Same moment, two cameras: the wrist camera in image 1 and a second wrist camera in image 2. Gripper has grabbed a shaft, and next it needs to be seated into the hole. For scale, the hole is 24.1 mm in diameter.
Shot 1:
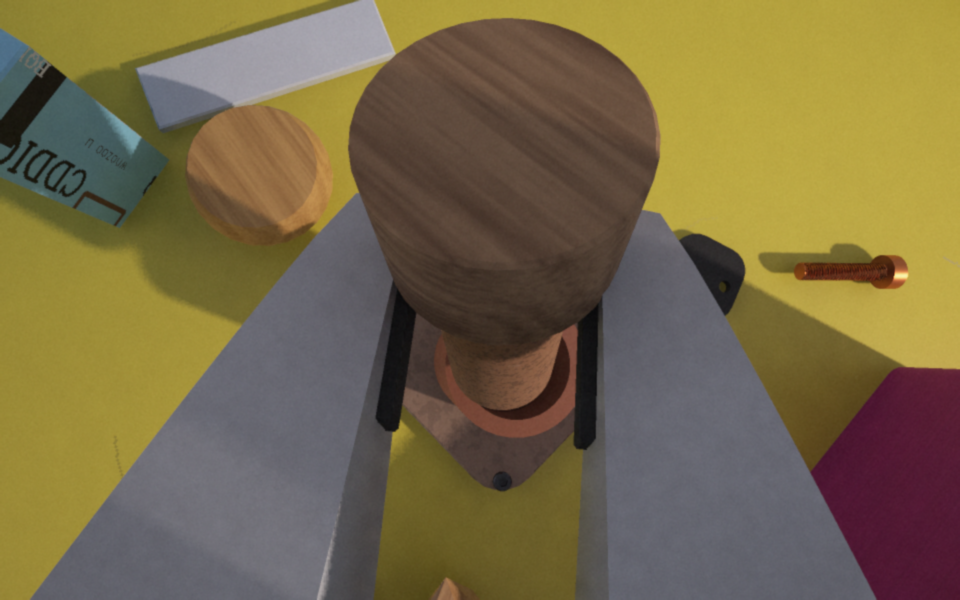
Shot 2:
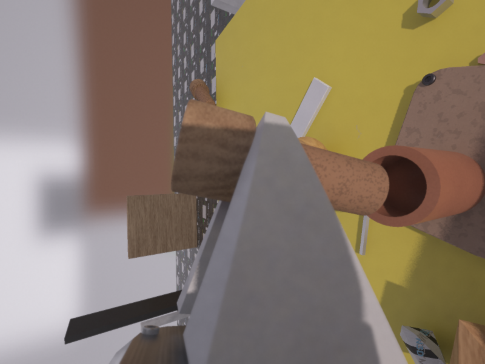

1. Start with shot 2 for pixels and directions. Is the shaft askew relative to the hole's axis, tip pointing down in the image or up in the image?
Down
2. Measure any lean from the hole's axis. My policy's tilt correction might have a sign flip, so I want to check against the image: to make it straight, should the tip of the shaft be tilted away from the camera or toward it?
The tip should be tilted away from the camera.
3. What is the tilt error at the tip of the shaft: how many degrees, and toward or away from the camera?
16° toward the camera
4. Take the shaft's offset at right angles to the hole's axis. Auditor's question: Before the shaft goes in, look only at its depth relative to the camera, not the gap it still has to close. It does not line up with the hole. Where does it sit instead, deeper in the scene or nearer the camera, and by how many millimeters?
Deeper in the scene, 4.5 mm
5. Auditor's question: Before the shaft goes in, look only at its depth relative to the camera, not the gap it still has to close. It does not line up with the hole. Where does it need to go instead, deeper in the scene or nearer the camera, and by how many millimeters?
Nearer the camera, 4.5 mm
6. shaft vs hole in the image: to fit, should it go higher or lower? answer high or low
high
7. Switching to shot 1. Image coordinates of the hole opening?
[517, 364]
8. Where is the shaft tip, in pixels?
[501, 362]
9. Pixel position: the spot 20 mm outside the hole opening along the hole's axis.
[537, 367]
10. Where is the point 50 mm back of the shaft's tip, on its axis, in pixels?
[502, 246]
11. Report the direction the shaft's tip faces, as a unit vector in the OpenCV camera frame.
[0.03, 0.40, 0.92]
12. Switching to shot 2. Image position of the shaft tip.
[369, 189]
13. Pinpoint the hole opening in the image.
[389, 186]
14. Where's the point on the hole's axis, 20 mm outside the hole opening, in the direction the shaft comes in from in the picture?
[358, 187]
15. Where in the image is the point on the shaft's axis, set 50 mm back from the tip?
[249, 161]
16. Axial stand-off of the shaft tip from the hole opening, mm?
6.3 mm
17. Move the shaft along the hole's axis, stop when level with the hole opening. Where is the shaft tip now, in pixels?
[378, 189]
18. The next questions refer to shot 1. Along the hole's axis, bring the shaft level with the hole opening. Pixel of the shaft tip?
[496, 361]
